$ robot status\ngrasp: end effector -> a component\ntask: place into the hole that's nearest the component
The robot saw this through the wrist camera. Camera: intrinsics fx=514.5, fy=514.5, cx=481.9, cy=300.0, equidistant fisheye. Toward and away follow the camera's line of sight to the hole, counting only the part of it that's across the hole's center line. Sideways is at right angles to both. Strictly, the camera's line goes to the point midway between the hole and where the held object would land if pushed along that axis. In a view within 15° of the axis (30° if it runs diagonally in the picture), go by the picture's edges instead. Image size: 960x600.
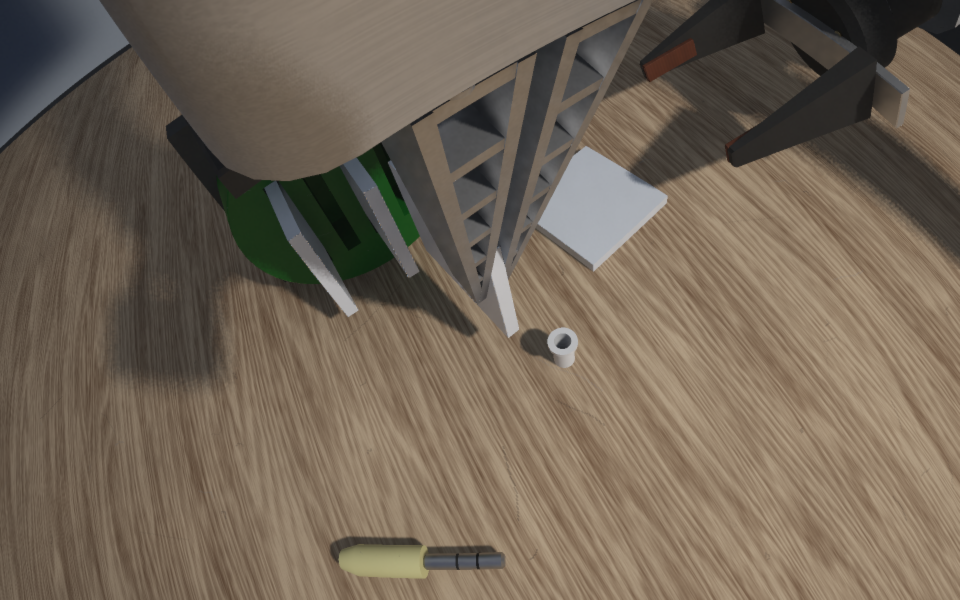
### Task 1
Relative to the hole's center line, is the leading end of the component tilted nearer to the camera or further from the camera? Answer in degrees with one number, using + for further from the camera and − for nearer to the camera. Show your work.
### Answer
If it were straight, the component would be seen about 46° from end-on
It's seen about 49° from end-on
Its rear end leans 49 - 46 = 3° further from the camera, so its leading end points nearer to the camera
Final answer: -3

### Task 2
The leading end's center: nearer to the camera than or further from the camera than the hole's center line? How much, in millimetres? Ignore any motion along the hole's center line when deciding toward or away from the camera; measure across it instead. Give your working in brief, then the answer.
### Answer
Leading end at (414, 206), hole at (392, 171)
Gap along the axis ≈ 28.9 mm
Pushed straight in, it lands at (384, 168)
Its miss has a component of 6.5 px nearer to the camera
Scale that way ≈ 1.73 px/mm
Offset = 6.5 / 1.73 = 3.8 mm
Final answer: 3.8 mm nearer
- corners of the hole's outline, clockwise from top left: (363, 127), (378, 118), (417, 208), (404, 216)
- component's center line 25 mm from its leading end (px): (450, 243)
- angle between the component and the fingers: 73°
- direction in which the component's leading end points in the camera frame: [-0.60, -0.64, 0.48]
